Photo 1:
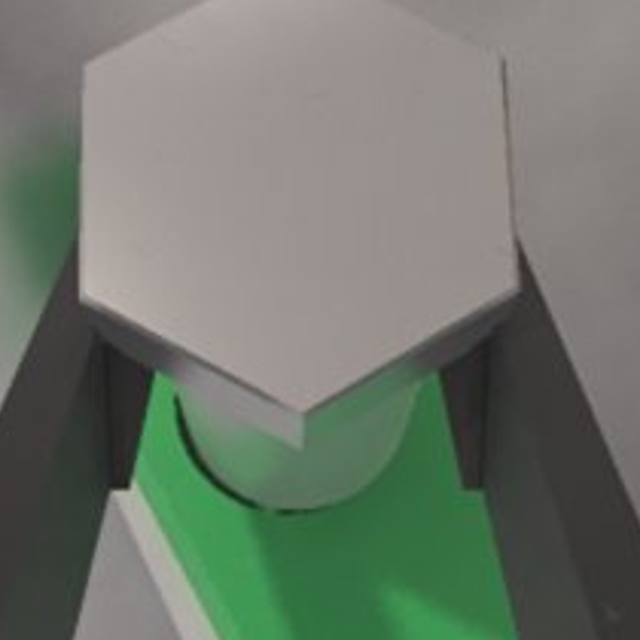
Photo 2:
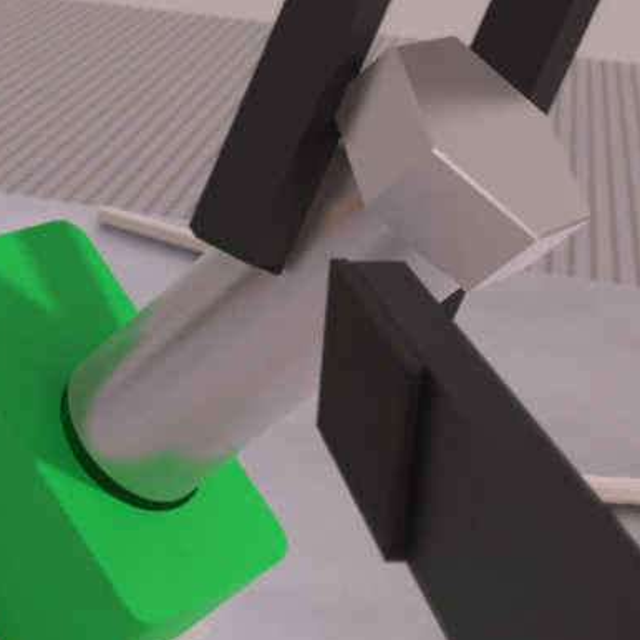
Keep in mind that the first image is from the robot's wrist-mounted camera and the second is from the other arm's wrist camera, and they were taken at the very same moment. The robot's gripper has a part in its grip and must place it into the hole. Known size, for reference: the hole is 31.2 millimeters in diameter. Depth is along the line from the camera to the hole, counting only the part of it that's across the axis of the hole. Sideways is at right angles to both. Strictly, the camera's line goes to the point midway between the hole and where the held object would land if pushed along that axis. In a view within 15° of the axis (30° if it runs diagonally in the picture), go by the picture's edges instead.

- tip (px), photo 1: (297, 398)
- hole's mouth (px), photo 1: (286, 402)
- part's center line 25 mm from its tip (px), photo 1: (297, 355)
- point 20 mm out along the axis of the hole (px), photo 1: (300, 366)
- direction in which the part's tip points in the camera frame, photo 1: [-0.02, 0.28, 0.96]
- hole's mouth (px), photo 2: (133, 435)
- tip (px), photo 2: (135, 427)
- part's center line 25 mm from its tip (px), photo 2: (224, 354)
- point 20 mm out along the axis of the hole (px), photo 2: (195, 378)
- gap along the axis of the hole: 2.6 mm
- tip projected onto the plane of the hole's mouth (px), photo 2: (127, 434)
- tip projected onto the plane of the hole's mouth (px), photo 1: (295, 403)

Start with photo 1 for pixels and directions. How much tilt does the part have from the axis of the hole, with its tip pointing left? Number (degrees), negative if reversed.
-5

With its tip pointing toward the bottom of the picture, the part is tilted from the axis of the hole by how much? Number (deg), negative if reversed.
-1

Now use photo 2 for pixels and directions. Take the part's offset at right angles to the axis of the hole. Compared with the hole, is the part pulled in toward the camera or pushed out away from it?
Pulled in
